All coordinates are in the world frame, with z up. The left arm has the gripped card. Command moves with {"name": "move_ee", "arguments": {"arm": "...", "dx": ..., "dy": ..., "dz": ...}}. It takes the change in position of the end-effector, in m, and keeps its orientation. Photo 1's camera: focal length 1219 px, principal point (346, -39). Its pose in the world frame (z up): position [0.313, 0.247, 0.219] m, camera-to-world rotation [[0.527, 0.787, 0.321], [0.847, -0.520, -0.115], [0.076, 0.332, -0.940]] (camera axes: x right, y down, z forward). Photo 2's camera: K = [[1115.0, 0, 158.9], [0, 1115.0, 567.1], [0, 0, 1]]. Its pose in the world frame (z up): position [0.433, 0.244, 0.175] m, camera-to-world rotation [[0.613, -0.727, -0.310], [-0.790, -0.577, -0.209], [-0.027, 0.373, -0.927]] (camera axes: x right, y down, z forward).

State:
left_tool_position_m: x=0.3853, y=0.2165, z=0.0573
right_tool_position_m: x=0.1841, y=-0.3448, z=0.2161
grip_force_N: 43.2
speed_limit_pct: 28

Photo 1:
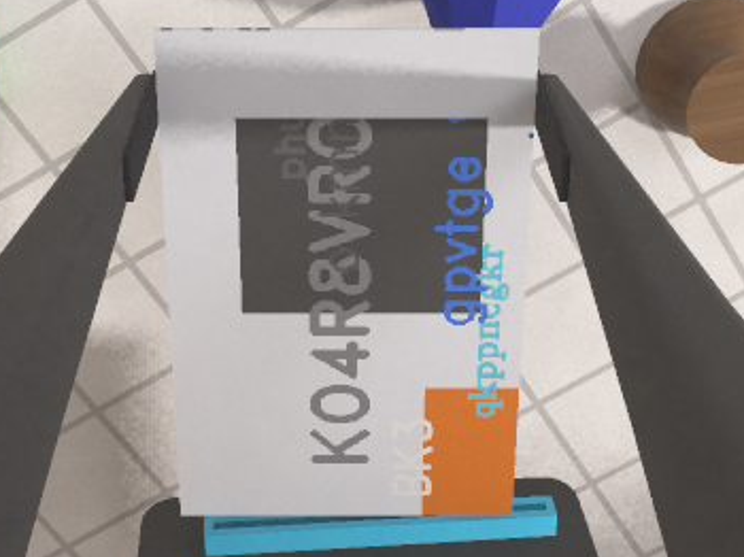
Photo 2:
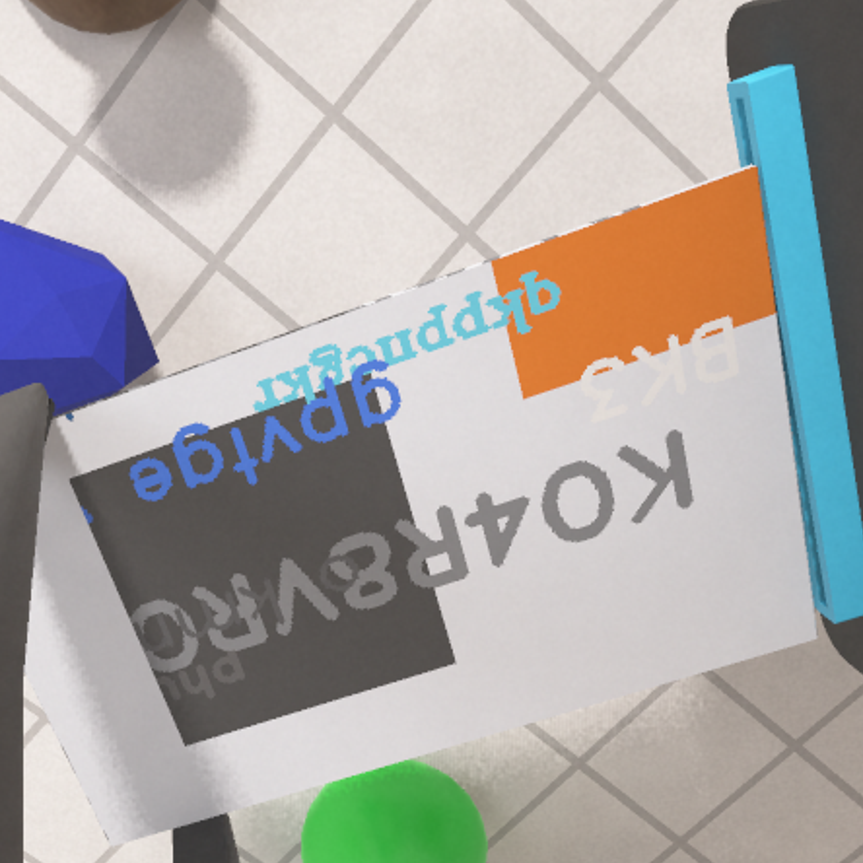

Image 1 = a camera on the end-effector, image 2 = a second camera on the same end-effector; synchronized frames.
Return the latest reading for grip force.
43.2 N

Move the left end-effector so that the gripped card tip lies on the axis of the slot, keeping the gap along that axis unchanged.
{"name": "move_ee", "arguments": {"arm": "left", "dx": 0.0030, "dy": 0.0048, "dz": 0.0005}}
